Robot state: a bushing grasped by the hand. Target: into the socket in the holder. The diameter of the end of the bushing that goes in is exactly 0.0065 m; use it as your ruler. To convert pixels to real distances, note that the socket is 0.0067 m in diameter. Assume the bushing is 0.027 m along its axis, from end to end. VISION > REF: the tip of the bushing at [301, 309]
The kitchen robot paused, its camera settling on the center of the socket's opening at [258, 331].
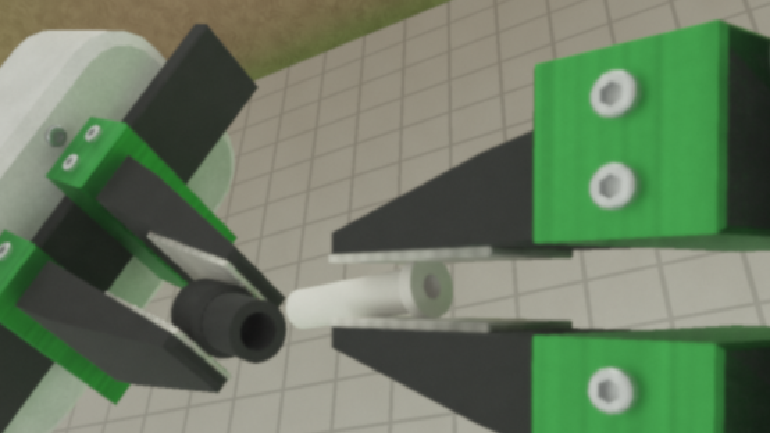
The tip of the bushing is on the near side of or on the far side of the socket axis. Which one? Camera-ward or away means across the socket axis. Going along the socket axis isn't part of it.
far side
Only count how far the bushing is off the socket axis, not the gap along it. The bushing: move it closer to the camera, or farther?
Closer
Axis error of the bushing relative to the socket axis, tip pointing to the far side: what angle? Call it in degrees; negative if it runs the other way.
-7.4
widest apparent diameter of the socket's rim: 40 px
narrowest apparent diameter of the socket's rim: 35 px
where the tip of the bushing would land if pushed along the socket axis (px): [285, 305]
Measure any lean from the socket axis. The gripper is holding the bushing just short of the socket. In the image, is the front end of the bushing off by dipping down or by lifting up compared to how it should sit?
down
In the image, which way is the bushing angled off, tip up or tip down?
Tip down
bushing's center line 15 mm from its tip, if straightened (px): [352, 321]
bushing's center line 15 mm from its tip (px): [368, 297]
